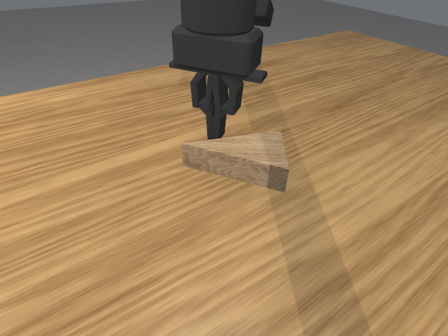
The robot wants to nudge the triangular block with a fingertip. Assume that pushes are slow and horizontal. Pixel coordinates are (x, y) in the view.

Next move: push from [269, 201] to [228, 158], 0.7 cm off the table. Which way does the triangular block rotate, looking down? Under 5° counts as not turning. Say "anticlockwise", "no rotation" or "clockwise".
clockwise
